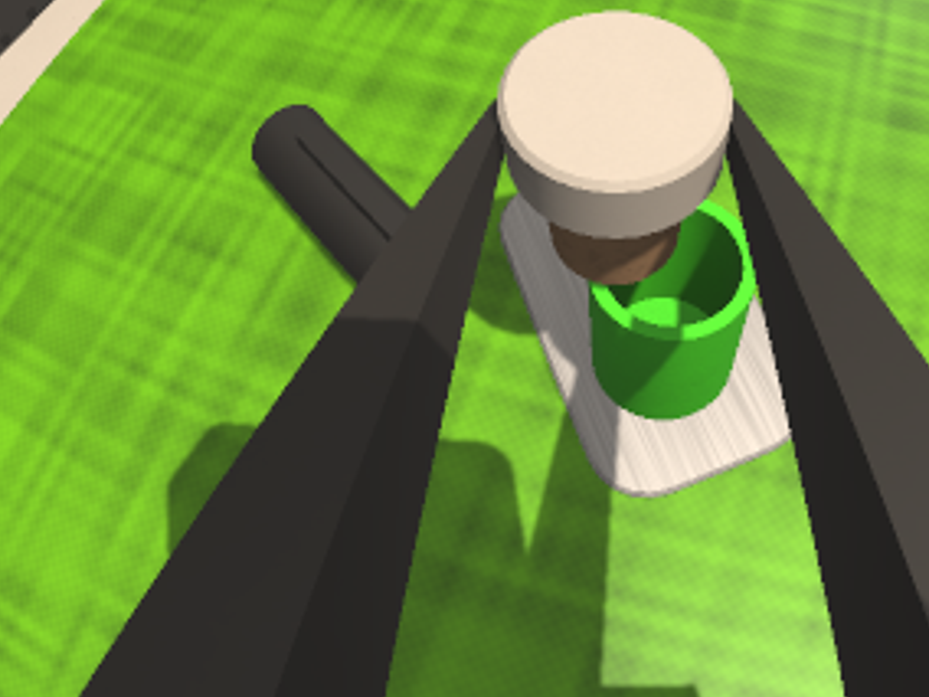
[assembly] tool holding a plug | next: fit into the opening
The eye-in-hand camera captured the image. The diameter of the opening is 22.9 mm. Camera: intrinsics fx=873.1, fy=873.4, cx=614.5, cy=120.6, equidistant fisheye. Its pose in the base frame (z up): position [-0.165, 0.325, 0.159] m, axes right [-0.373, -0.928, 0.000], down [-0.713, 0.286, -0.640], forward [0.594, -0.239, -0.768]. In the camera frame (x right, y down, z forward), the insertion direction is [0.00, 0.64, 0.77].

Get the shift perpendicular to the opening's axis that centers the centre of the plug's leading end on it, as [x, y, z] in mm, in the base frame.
[-7.9, -6.9, 0.0]
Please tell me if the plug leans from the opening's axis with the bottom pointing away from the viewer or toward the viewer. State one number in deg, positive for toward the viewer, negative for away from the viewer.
-1
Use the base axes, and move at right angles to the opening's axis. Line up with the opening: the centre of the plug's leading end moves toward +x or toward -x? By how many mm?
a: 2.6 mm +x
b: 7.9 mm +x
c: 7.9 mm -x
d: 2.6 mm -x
c
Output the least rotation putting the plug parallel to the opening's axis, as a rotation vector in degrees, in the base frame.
[0, 1, 0]
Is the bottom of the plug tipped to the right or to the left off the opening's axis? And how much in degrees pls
0°
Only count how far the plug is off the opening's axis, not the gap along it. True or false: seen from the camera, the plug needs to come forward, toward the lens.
True
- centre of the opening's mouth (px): (672, 262)
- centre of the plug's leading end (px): (614, 228)
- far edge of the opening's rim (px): (674, 204)
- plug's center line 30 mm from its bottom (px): (615, 109)
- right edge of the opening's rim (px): (743, 265)
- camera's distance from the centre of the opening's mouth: 14.1 cm
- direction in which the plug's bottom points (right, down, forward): [0.00, 0.62, 0.78]
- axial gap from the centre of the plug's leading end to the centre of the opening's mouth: 3.0 mm
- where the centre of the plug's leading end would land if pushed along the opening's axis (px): (614, 238)
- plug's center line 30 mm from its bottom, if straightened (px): (614, 105)
